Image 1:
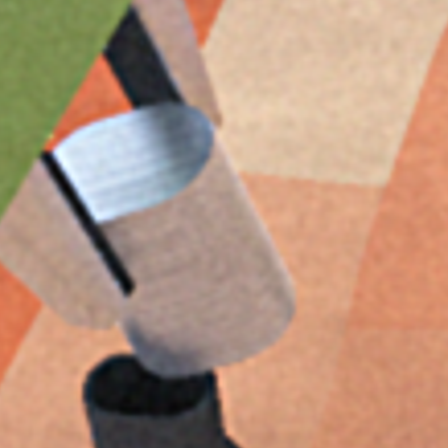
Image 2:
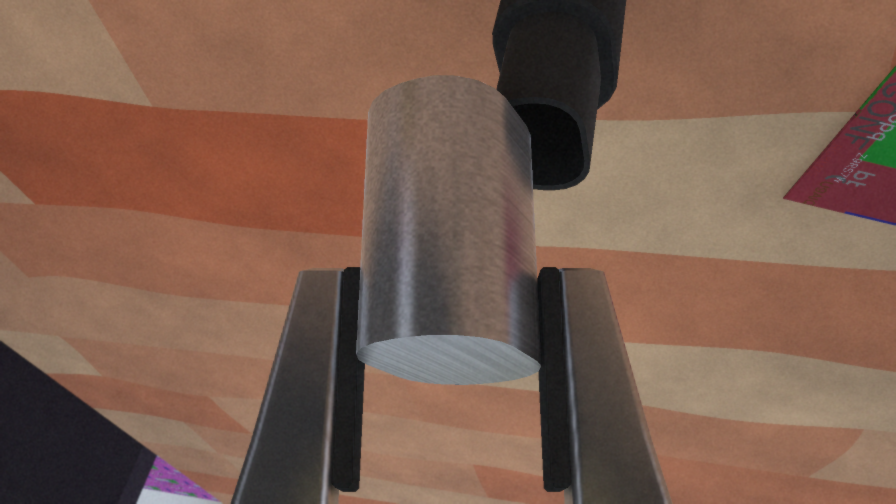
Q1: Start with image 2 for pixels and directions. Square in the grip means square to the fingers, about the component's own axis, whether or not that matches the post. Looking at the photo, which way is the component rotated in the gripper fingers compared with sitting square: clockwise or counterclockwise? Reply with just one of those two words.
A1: counterclockwise
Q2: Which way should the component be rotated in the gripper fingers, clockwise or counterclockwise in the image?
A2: Clockwise
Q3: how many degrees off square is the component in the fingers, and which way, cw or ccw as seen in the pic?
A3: 27° ccw
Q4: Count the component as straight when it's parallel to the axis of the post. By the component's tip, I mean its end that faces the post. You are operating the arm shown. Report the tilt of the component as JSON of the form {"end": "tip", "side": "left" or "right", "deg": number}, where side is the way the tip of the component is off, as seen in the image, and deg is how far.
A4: {"end": "tip", "side": "left", "deg": 12}
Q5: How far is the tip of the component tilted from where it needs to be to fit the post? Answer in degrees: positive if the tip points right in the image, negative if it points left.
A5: -12°
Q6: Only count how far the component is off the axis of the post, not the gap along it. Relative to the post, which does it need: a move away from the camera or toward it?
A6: away
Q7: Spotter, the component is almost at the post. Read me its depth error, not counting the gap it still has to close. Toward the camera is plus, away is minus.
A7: +4.0 mm
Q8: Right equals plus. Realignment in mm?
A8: 13.5 mm
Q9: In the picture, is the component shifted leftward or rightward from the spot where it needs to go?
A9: It's shifted leftward.
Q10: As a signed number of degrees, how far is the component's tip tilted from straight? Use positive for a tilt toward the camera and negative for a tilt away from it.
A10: +10°
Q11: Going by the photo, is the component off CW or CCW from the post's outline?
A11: It's off 11° CCW.
